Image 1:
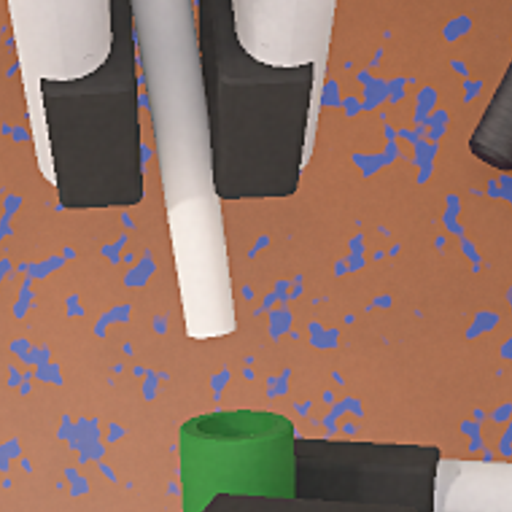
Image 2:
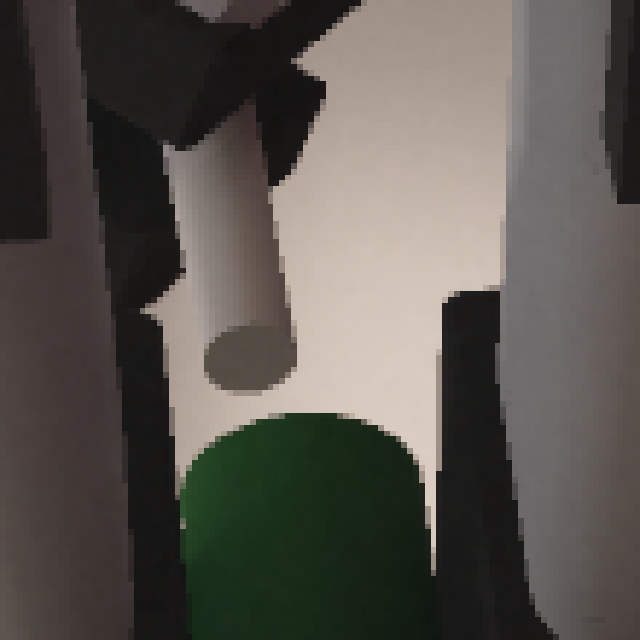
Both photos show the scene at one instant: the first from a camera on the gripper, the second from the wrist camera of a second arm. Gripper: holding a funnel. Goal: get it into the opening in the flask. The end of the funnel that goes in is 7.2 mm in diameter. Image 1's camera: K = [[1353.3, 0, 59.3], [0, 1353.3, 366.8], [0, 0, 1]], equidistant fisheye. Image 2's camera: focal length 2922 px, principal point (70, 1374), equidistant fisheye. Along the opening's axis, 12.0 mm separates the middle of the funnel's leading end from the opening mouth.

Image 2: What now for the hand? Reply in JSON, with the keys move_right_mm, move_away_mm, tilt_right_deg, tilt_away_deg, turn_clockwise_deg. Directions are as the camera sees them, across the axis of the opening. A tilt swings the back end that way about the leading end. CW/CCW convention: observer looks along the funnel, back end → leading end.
{"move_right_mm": 2.3, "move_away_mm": -1.7, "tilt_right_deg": 3, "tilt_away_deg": -4, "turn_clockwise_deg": 0}
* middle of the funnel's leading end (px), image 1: (211, 330)
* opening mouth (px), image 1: (235, 424)
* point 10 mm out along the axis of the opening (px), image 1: (232, 343)
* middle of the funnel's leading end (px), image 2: (250, 359)
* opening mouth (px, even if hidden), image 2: (301, 487)
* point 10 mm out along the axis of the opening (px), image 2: (288, 360)
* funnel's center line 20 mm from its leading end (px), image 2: (213, 155)
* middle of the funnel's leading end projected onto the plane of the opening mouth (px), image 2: (264, 509)
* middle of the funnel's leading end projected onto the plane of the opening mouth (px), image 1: (216, 429)
